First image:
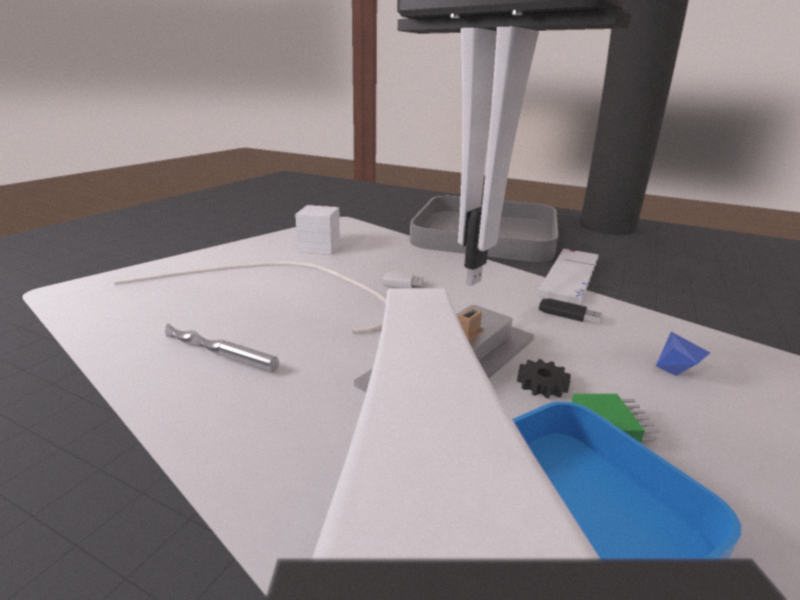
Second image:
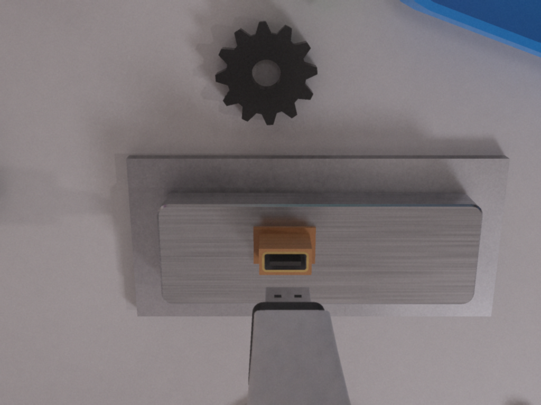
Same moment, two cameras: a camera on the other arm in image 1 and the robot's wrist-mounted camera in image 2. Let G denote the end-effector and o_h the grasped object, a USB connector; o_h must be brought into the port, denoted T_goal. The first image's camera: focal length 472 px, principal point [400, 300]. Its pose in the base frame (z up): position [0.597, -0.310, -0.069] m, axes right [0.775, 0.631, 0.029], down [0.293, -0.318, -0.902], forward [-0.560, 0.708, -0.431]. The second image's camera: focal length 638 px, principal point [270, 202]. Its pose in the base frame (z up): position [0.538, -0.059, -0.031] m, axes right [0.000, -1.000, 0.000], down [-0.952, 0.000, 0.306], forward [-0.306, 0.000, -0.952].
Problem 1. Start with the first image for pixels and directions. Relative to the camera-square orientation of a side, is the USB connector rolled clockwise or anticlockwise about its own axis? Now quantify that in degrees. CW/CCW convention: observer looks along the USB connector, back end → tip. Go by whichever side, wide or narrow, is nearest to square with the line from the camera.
Clockwise, 29 degrees
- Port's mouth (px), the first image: [470, 313]
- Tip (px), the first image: [473, 282]
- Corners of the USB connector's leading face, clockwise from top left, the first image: [465, 284], [475, 279], [481, 281], [471, 286]
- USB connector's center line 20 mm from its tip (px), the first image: [476, 253]
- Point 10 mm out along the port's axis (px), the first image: [471, 300]
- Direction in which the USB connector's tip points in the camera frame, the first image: [-0.03, 0.90, 0.43]
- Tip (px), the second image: [287, 294]
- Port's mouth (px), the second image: [285, 262]
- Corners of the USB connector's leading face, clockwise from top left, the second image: [265, 286], [309, 286], [309, 301], [265, 301]
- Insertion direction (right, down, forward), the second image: [0.00, -0.31, 0.95]
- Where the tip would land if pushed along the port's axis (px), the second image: [285, 262]
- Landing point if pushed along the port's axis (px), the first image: [470, 313]
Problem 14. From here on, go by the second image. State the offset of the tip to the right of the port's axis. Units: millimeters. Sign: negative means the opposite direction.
0
